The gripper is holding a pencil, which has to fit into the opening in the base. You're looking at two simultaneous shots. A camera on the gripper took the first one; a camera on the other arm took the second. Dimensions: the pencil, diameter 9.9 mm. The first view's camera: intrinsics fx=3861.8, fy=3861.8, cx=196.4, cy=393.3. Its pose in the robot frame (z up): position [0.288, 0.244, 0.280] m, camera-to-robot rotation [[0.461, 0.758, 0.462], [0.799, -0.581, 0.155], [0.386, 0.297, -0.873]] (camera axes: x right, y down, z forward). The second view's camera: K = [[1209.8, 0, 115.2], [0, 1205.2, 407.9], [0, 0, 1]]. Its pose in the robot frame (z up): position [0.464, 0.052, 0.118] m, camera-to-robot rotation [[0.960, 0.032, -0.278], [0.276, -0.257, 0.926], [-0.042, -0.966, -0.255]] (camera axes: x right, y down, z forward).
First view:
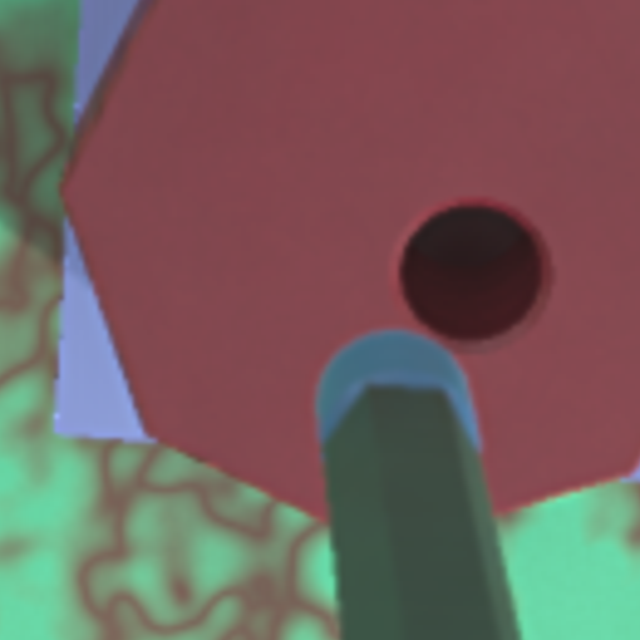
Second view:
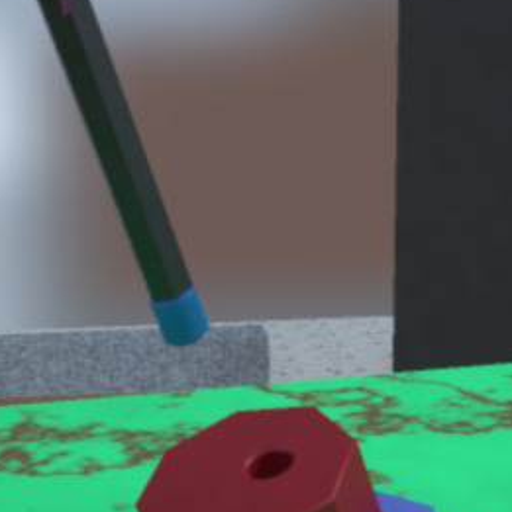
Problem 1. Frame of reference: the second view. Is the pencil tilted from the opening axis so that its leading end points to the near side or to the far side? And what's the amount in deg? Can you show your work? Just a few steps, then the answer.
Leading end at [187, 336]
50 mm back along its center line: [104, 112]
If it were straight, that would be at [97, 117]
The difference has a component of 2.1 px to the far side
At about 1.55 px/mm, that's 2.1 / 1.55 = 1.4 mm
Its back end leans asin(1.4 / 50) = 2° that way, so its leading end points to the near side
=> 2 degrees to the near side

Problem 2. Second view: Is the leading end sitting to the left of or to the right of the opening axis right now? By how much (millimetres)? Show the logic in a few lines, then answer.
Leading end at [187, 336], opening at [269, 462]
Gap along the axis ≈ 38.5 mm
Pushed straight in, it lands at [245, 478]
Its miss has a component of 27.3 px left
Scale that way ≈ 4.5 px/mm
Offset = 27.3 / 4.5 = 6.1 mm
=> 6.1 mm left

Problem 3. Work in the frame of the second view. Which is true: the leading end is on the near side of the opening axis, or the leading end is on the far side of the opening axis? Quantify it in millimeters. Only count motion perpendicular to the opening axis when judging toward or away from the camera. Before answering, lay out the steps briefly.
The second view: leading end at [187, 336], opening at [269, 462]
The first view: leading end at [391, 399], opening at [470, 276]
Let g be the gap along the axis, d the offset away from the second view's camera, and s the offset to the right in the second view
s ≈ -6.1 mm
In the second view it looks 30.4 mm out along the axis: 0.82 g + 0.57 d + 0.01 s = 30.4
In the first view it looks 7.4 mm out along the axis: 0.26 g - 0.65 d + 0.71 s = 7.4
Solving: g = 38.9 mm, d = -2.5 mm
=> 2.5 mm to the near side

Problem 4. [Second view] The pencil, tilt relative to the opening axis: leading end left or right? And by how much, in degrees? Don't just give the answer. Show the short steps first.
Leading end at [187, 336]
50 mm back along its center line: [104, 112]
If it were straight, that would be at [97, 117]
The difference has a component of 8.1 px right
At about 5.36 px/mm, that's 8.1 / 5.36 = 1.5 mm
Its back end leans asin(1.5 / 50) = 2° that way, so its leading end points left
=> 2 degrees left
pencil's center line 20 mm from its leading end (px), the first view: [408, 497]
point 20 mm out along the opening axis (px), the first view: [478, 351]
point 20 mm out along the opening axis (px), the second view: [240, 391]
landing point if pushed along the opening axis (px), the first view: [387, 247]
